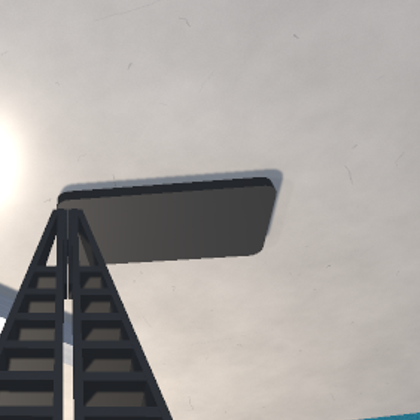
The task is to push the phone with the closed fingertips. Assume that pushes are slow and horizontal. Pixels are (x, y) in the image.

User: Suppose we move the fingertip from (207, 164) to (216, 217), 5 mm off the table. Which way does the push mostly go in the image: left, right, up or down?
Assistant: down

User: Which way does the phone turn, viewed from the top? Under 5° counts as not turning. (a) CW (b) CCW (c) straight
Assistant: a
